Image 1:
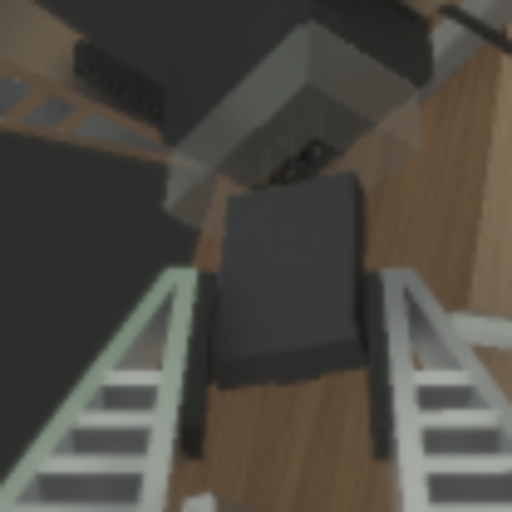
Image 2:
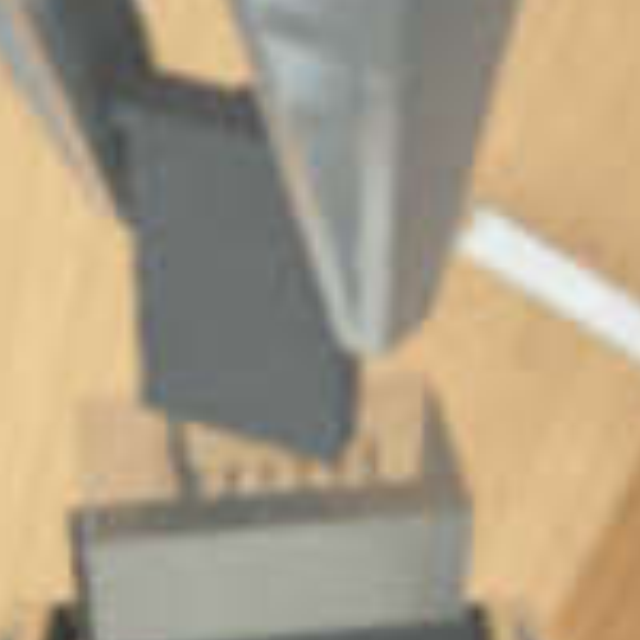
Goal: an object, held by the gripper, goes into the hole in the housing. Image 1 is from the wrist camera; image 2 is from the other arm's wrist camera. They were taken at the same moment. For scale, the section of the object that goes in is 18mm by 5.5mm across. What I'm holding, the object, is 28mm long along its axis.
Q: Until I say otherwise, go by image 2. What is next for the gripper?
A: Roll the object 33° counterclockwise, as seen from its rear end. Move the object 0.17 cm right. Then guide it straight in.
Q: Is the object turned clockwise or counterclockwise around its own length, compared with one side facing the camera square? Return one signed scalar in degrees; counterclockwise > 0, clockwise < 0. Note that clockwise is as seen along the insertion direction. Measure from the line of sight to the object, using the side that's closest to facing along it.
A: -25
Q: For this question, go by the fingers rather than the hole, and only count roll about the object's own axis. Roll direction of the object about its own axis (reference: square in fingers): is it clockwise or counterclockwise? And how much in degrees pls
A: 18° counterclockwise
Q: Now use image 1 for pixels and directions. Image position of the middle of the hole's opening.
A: (289, 182)
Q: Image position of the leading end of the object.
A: (296, 195)
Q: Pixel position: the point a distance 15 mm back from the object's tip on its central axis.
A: (291, 281)
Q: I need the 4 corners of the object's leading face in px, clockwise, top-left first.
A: (225, 195), (355, 168), (367, 196), (240, 221)
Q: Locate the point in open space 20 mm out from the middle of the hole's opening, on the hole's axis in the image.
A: (284, 297)
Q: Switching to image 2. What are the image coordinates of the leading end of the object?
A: (248, 420)
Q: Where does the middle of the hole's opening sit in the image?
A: (268, 452)
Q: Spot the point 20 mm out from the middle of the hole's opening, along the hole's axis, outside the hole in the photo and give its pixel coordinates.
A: (271, 249)
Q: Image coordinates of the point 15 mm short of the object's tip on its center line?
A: (249, 269)
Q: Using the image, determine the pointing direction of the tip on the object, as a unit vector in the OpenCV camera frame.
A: [-0.03, 0.70, 0.72]
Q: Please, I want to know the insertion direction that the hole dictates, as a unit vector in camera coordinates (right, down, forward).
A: [-0.02, 0.71, 0.70]
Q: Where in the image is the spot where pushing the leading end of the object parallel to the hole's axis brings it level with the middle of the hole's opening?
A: (247, 454)
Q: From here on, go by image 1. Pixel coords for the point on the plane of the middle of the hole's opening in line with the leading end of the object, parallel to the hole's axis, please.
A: (297, 175)
